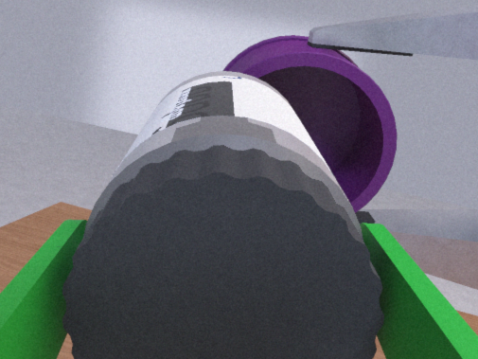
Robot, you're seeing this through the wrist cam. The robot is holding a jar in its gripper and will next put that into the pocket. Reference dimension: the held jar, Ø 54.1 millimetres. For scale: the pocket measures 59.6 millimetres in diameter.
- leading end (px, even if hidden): (223, 148)
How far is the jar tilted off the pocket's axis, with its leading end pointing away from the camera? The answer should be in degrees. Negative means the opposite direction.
+1
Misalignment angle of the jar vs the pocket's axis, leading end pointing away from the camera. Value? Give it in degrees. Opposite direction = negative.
+1
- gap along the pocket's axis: 8.0 mm
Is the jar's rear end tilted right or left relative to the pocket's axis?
right
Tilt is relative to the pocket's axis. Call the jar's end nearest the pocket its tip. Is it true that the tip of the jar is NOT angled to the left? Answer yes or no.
no
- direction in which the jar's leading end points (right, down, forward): [0.01, -0.28, 0.96]
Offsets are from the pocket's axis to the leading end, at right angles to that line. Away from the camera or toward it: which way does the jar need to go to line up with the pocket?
away
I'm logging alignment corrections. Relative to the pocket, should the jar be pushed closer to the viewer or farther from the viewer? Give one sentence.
It should be pushed farther from the viewer.
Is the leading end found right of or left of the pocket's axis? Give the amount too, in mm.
26.4 mm left
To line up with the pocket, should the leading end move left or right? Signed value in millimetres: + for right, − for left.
+26.4
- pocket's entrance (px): (299, 147)
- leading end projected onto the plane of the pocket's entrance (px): (224, 140)
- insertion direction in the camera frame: [0.05, -0.30, 0.95]
